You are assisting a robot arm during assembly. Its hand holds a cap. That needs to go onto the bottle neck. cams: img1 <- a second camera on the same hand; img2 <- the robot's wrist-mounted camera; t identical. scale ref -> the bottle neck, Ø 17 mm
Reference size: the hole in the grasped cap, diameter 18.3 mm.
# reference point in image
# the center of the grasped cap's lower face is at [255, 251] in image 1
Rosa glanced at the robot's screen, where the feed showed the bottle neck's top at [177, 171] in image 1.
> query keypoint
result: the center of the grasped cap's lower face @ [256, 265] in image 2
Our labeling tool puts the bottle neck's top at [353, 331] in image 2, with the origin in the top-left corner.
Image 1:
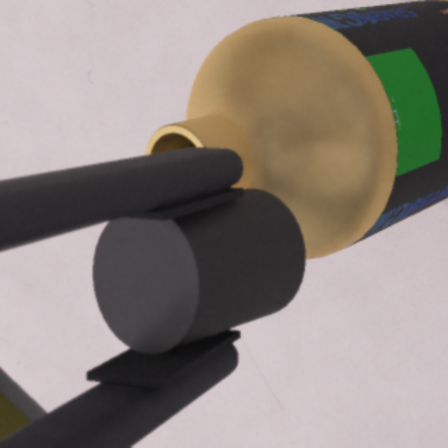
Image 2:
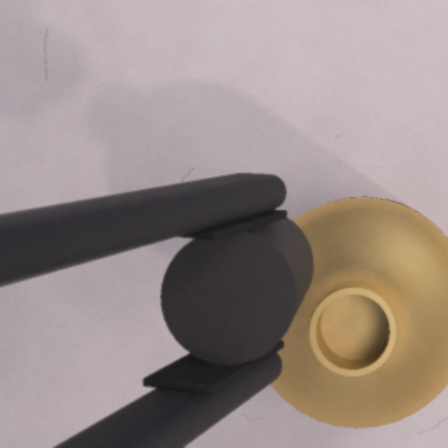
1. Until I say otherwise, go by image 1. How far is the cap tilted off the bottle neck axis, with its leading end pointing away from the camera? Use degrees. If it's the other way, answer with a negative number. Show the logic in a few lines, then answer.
If it were straight, the cap would be seen about 43° from end-on
It's seen about 40° from end-on
Its rear end leans 43 - 40 = 3° nearer to the camera, so its leading end points further from the camera
So: 3

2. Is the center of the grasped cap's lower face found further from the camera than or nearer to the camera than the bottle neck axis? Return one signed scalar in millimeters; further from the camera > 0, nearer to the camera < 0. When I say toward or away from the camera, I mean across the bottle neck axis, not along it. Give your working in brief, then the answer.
Leading end at [255, 251], bottle neck at [177, 171]
Gap along the axis ≈ 1.4 mm
Pushed straight on, it lands at [261, 249]
Its miss has a component of 54.4 px nearer to the camera
Scale that way ≈ 4.22 px/mm
Offset = 54.4 / 4.22 = 12.9 mm
So: -12.9

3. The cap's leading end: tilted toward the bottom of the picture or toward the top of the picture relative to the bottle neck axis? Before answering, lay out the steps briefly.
Leading end at [255, 251]
20 mm back along its center line: [170, 272]
If it were straight, that would be at [170, 288]
The difference has a component of 15.1 px toward the top of the picture
At about 6.68 px/mm, that's 15.1 / 6.68 = 2.3 mm
Its rear end leans asin(2.3 / 20) = 7° that way, so its leading end points toward the bottom of the picture
So: Down

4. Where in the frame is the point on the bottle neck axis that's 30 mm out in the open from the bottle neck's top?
[36, 212]

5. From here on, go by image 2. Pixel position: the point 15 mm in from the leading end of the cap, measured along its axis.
[241, 282]

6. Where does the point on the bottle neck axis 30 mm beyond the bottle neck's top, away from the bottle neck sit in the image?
[342, 360]

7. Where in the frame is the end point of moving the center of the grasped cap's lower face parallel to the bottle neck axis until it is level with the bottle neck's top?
[257, 264]

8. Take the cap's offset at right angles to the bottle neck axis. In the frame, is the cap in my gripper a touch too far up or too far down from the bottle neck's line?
up
